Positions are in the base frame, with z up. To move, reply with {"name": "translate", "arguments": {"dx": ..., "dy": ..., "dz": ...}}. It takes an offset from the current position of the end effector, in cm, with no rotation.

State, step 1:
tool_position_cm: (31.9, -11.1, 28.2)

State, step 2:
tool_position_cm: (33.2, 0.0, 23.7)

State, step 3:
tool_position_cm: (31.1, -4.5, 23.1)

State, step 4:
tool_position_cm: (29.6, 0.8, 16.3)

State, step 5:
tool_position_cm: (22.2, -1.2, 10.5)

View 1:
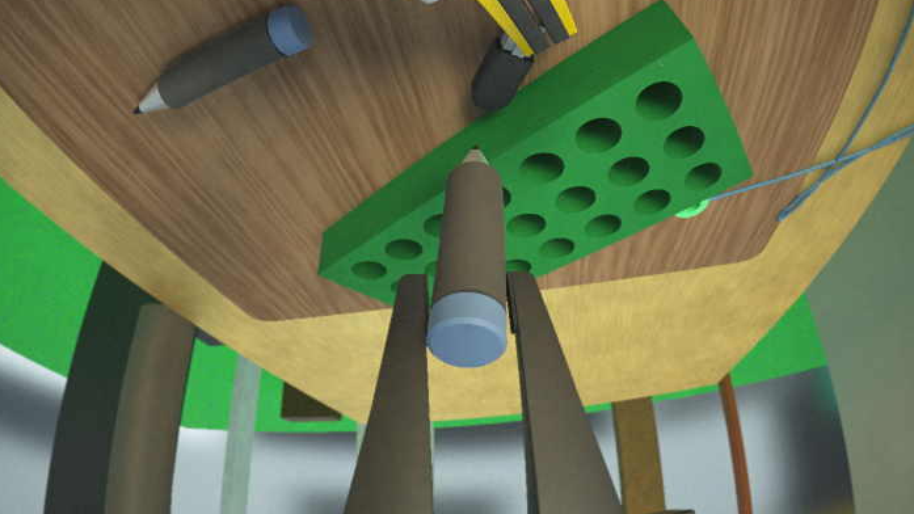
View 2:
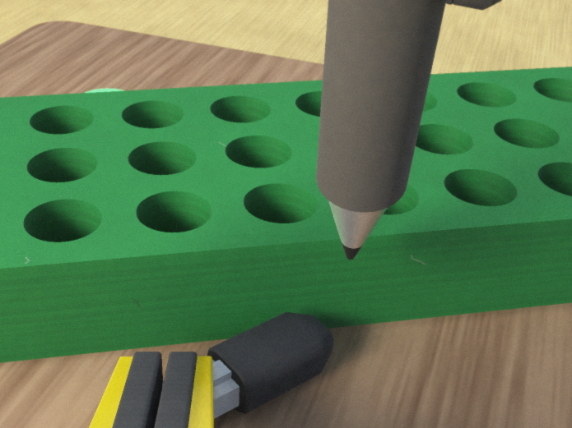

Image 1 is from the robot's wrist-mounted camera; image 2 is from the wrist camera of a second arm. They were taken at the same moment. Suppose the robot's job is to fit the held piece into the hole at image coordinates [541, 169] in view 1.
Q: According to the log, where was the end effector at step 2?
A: (33.2, 0.0, 23.7)
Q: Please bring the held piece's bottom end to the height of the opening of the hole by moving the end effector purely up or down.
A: {"name": "translate", "arguments": {"dx": 0.0, "dy": 0.0, "dz": -0.6}}
